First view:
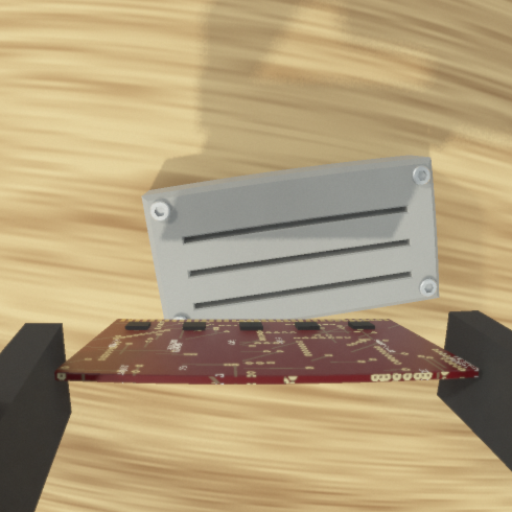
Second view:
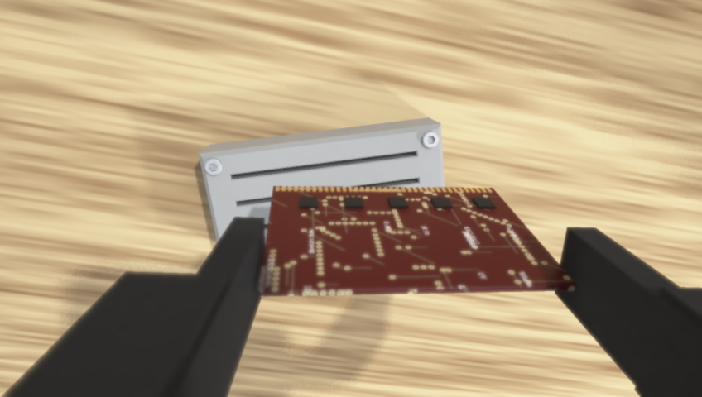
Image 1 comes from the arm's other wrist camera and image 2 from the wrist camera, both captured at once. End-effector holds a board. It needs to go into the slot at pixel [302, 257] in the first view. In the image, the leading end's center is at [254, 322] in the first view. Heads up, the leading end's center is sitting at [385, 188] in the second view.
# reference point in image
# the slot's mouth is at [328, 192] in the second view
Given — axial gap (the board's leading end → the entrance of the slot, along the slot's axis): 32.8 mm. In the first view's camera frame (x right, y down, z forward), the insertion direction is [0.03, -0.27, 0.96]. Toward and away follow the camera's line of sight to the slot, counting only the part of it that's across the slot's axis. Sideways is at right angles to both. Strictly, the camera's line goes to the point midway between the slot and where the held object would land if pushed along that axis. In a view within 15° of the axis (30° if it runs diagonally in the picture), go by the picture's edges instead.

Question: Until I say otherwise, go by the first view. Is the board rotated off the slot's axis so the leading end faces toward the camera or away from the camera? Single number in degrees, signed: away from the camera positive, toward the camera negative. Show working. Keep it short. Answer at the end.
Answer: Leading end at [254, 322]
50 mm back along its center line: [271, 370]
If it were straight, that would be at [275, 413]
The difference has a component of 39.3 px toward the camera
At about 4.87 px/mm, that's 39.3 / 4.87 = 8.1 mm
Its rear end leans asin(8.1 / 50) = 9° that way, so its leading end points away from the camera
=> 9
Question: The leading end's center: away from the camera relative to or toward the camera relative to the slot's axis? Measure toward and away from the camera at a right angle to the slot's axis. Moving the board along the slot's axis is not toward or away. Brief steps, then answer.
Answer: The first view: leading end at [254, 322], slot at [302, 257]
The second view: leading end at [385, 188], slot at [328, 192]
Let g be the gap along the axis, d the offset away from the first view's camera, and s the offset to the right in the first view
s ≈ -21.1 mm
In the first view it looks 6.0 mm out along the axis: 0.27 g + 0.94 d + 0.21 s = 6.0
In the second view it looks 1.1 mm out along the axis: 0.27 g - 0.91 d + 0.3 s = 1.1
Solving: g = 33.0 mm, d = 1.6 mm
=> away
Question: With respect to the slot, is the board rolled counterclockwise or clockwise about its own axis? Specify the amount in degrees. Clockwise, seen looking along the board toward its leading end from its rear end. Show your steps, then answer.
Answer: Across its leading end, its midline runs from [123, 321] to [382, 321]
Matched to the slot, that would run from [125, 340] to [382, 302]
So it's rolled about 8° clockwise
=> 8° clockwise
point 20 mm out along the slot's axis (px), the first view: [314, 272]
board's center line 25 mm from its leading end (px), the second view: [399, 225]
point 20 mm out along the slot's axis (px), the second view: [329, 206]
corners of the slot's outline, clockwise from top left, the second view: [238, 201], [415, 178], [415, 183], [239, 206]
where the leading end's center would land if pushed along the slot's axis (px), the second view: [373, 167]
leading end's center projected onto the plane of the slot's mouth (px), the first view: [247, 288]
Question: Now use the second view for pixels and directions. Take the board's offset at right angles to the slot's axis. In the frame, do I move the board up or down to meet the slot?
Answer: down
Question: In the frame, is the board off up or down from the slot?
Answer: up
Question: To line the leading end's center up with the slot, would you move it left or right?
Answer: left
